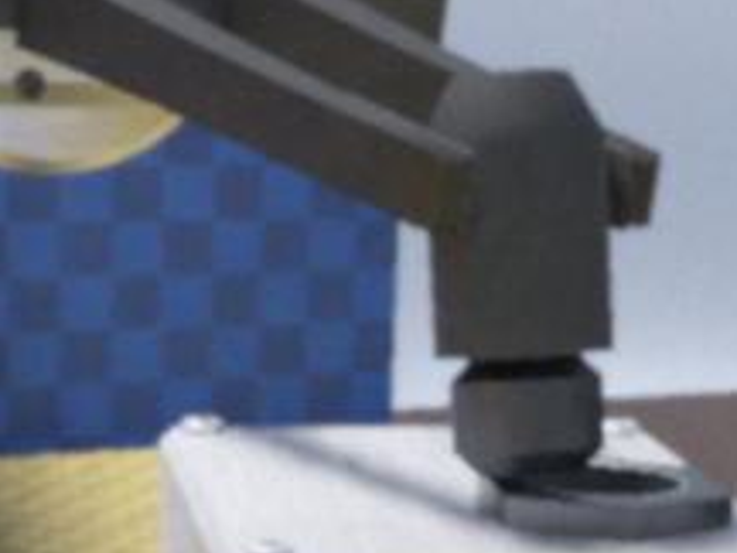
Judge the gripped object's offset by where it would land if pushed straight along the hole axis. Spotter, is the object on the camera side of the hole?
Yes
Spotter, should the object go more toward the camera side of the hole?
No
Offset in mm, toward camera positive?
3.2 mm
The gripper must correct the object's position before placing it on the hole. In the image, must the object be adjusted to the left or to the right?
To the right
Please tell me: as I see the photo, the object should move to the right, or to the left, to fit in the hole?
To the right
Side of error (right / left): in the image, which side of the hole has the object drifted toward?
Left
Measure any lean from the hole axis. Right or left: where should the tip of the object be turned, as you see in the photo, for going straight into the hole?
left
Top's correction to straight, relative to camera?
7.4° toward the camera.
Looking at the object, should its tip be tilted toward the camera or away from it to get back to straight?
away
